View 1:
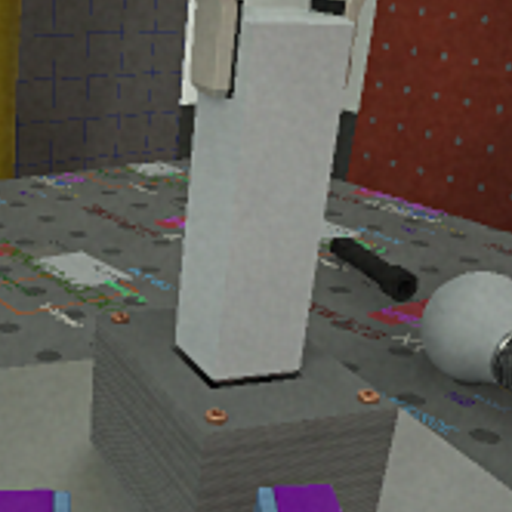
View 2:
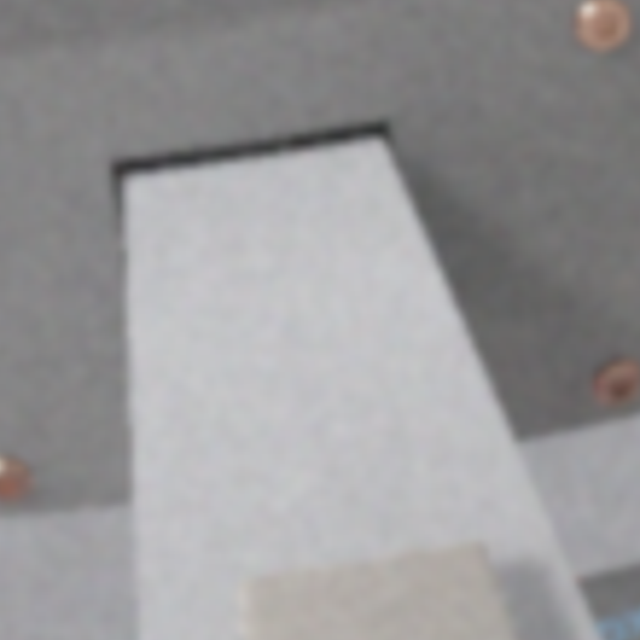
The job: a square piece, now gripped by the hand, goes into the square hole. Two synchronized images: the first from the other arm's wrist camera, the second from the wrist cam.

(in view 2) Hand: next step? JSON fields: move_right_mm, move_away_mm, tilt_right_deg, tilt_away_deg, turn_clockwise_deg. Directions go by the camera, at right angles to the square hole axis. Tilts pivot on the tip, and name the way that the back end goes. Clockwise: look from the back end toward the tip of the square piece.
{"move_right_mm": 0.0, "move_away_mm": 0.0, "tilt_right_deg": 0, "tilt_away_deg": 0, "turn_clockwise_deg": 0}
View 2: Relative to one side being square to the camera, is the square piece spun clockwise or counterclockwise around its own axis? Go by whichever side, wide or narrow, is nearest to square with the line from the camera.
Clockwise
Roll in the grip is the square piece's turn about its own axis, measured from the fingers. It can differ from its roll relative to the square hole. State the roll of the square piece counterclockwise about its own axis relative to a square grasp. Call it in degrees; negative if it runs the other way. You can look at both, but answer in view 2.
0
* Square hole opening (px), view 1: [234, 362]
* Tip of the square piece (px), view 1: [235, 360]
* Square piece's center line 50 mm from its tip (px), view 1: [258, 168]
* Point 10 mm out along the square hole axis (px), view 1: [239, 326]
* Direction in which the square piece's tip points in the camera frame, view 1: [-0.04, 0.87, 0.48]
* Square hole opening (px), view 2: [265, 262]
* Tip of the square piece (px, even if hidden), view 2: [266, 264]
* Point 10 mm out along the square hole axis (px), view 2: [276, 311]
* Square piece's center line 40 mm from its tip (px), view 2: [317, 502]
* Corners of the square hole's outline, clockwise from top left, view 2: [109, 160], [390, 118], [411, 352], [145, 392]
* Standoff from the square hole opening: 0.5 mm
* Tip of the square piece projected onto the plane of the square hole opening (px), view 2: [265, 262]
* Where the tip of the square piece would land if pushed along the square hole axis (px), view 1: [234, 362]
